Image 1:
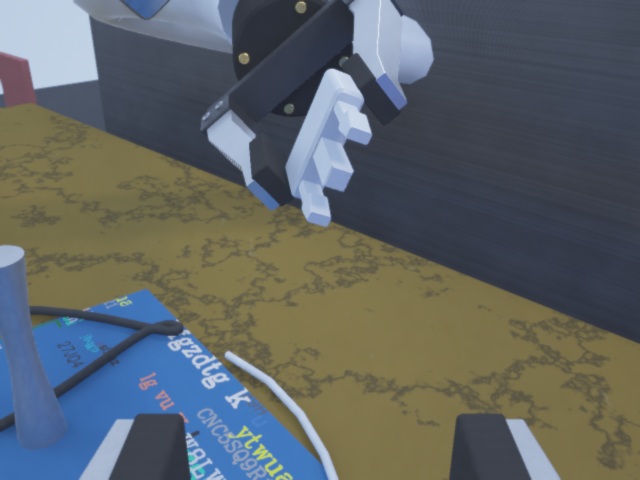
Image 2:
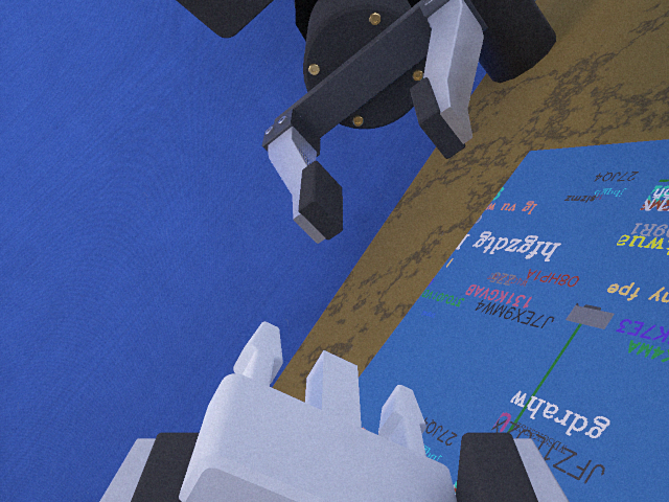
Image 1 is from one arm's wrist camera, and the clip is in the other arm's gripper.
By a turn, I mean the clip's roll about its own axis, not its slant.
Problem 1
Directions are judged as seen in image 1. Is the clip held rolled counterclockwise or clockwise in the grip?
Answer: Counterclockwise
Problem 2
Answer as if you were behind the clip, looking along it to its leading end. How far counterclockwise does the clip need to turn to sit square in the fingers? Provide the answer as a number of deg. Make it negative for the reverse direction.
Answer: 28
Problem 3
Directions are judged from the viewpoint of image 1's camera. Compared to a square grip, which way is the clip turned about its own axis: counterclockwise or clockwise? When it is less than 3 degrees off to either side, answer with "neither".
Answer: Counterclockwise
